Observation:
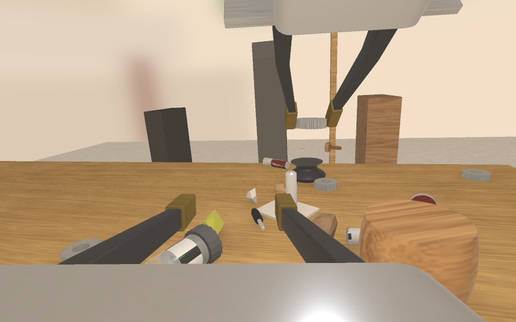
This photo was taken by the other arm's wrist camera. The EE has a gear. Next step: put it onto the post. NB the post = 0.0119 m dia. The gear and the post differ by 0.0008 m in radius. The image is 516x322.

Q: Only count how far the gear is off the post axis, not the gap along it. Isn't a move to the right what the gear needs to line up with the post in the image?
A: No

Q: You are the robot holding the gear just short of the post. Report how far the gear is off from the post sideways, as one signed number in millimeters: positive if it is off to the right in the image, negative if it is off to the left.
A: +20.4 mm
